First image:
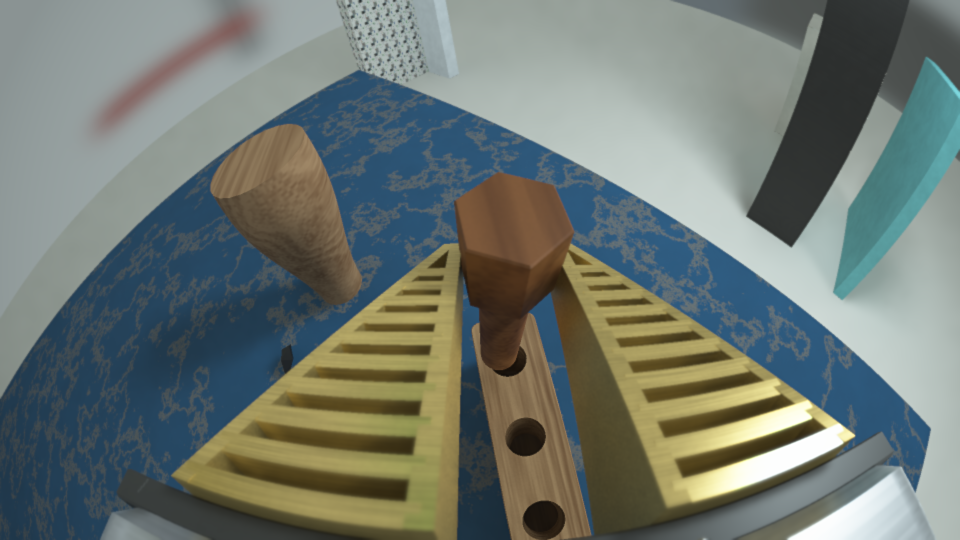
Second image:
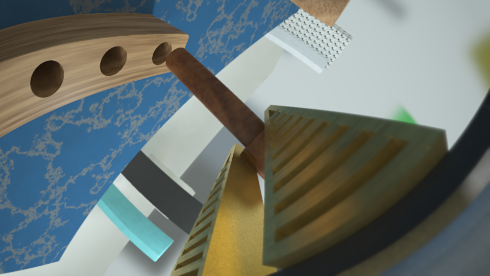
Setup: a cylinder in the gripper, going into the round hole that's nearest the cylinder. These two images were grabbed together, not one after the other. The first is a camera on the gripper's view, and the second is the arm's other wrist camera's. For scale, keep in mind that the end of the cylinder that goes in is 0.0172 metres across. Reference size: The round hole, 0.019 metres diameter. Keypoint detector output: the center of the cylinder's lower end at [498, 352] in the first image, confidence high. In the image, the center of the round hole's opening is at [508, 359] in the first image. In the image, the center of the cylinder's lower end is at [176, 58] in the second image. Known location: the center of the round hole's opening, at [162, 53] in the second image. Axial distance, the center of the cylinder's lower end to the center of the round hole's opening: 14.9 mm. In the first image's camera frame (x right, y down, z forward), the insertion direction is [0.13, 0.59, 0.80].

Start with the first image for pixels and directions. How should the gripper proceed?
Tilt the cylinder's tail end 5° left and 7° to the far side, pivoting on its tip. Move the cylinder 3.8 mm right and 1.8 mm to the far side. Then guide it straight in.
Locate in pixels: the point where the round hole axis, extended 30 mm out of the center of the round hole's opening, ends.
[504, 334]
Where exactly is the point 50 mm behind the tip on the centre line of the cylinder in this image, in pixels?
[503, 310]
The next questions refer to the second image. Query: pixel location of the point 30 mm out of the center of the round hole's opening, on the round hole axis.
[191, 73]
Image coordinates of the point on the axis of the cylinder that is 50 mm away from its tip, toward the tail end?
[226, 107]
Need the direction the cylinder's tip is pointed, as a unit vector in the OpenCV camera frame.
[-0.70, -0.70, 0.12]
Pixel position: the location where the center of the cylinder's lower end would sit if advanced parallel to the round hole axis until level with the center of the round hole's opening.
[162, 49]
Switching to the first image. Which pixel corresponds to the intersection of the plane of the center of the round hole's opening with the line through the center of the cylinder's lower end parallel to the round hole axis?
[501, 363]
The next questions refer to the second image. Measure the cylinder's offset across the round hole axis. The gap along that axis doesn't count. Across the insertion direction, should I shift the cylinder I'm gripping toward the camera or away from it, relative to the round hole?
I should shift it away from the camera.
